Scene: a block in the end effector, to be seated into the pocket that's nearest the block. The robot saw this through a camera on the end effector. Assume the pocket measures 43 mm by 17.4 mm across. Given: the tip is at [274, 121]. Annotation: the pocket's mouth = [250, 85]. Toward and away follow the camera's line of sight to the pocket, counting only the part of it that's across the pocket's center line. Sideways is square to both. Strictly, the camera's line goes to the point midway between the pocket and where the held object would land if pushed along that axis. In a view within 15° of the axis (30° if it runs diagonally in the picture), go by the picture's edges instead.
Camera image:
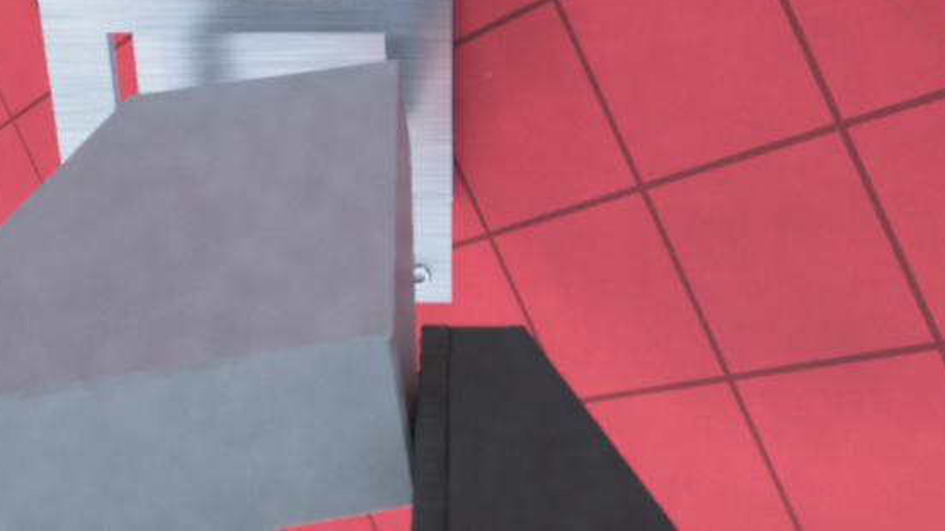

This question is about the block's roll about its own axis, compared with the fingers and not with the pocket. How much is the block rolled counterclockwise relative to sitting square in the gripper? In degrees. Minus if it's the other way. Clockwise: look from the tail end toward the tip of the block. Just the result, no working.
7
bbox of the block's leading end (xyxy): [134, 61, 408, 181]
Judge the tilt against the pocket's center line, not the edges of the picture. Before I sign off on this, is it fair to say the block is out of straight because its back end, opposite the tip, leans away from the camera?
No
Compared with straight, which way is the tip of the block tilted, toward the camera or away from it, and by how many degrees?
Away from the camera, 5°
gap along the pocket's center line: 7.3 mm
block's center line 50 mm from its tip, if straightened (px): [187, 299]
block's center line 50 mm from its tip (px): [211, 269]
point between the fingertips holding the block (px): [171, 365]
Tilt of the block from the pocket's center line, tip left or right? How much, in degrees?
left, 1°
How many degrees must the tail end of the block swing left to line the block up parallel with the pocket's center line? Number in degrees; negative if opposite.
1
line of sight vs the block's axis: 19°
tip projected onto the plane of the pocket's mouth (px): [282, 105]
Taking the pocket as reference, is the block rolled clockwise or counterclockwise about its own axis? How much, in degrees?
counterclockwise, 7°
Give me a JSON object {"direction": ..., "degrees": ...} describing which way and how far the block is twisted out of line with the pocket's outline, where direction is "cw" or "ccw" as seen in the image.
{"direction": "ccw", "degrees": 7}
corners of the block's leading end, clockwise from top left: [134, 97], [395, 61], [408, 145], [153, 181]
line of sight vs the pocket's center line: 23°
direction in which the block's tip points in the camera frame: [-0.11, -0.25, 0.96]
